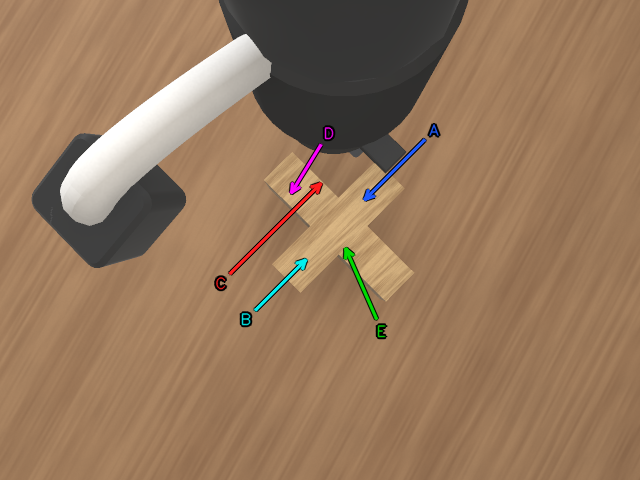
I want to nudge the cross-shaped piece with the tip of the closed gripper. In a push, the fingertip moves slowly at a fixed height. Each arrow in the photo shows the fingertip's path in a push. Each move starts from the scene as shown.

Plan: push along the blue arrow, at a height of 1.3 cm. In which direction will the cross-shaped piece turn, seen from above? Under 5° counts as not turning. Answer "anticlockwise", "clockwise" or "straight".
straight

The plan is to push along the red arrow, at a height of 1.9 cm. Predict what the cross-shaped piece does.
It slides, and turns clockwise by about 30° (seen from above).
